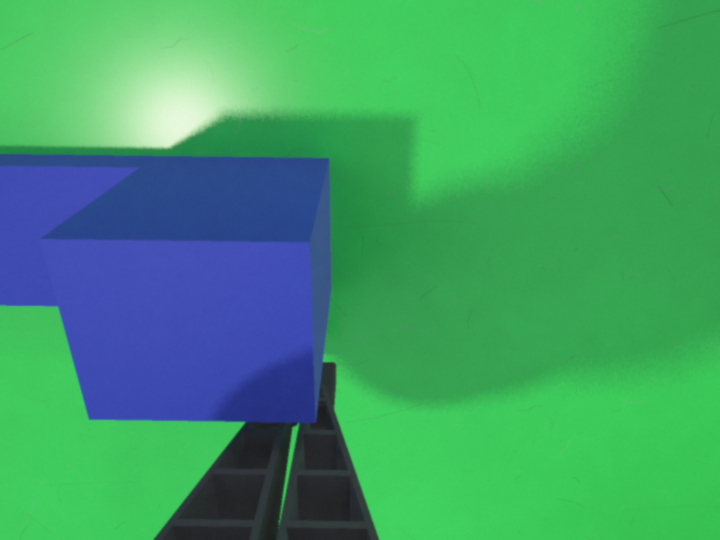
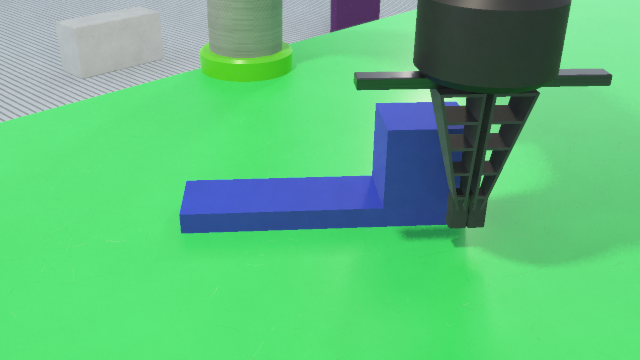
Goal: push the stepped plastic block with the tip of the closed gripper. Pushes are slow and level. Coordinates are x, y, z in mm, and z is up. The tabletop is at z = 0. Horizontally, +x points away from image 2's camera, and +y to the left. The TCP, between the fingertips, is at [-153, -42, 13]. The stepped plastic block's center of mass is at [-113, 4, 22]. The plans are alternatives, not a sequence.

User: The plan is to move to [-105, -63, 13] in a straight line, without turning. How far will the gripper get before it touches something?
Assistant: About 15 mm

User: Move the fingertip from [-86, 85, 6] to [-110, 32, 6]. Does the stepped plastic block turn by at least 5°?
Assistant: Yes.

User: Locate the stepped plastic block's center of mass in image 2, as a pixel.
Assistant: [374, 176]

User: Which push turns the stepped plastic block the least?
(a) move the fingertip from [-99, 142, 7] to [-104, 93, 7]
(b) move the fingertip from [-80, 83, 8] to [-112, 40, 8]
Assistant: (a)

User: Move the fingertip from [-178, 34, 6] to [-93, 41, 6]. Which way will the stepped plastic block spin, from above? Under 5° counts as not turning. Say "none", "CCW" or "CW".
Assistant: CW

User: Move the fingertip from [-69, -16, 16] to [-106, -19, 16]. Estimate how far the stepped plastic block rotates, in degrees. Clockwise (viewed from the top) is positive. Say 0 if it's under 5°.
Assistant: 13

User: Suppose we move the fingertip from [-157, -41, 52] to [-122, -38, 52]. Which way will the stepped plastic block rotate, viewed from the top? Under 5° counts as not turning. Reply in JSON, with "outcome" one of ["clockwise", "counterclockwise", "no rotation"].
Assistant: {"outcome": "counterclockwise"}

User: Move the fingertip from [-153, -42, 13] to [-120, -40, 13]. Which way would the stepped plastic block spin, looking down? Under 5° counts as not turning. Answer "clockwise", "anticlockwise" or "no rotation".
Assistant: anticlockwise

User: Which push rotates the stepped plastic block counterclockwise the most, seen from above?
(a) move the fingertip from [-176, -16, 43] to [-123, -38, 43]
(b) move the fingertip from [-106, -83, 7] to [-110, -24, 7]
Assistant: (a)

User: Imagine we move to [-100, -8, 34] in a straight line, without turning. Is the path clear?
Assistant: No.

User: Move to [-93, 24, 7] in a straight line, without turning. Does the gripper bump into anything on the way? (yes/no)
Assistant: yes
